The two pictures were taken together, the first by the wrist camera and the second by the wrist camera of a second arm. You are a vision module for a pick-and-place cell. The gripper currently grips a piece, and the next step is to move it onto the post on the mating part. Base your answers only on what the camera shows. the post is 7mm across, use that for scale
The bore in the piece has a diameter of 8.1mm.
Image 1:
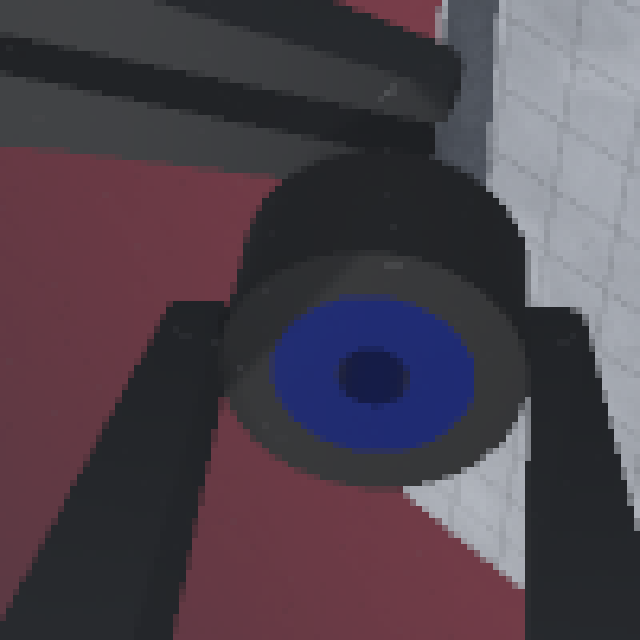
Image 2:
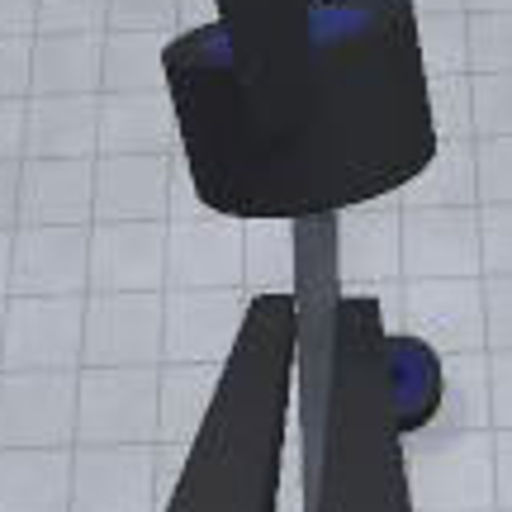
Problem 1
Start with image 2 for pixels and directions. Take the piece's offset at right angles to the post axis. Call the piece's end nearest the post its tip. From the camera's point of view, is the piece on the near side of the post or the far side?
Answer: The near side.
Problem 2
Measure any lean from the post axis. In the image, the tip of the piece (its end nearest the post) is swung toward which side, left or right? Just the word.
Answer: right
